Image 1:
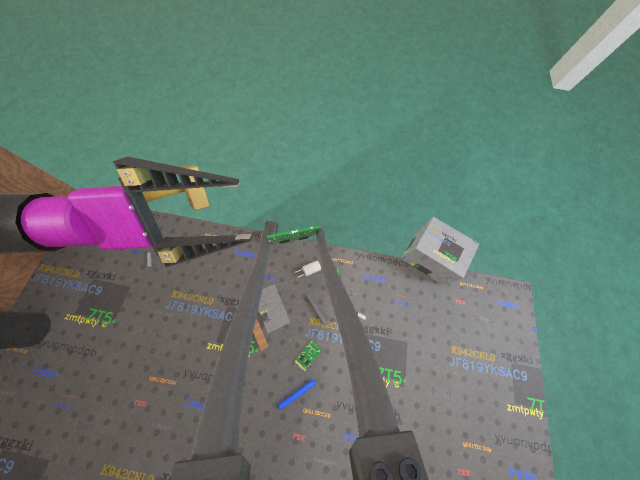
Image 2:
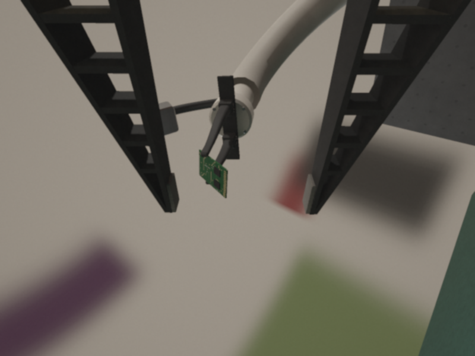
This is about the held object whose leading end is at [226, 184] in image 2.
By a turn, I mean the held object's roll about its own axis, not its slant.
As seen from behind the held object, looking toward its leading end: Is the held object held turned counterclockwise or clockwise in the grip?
Counterclockwise
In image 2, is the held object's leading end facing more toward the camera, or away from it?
Toward
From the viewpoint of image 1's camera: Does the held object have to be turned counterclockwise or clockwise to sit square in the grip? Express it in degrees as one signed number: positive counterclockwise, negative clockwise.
-9
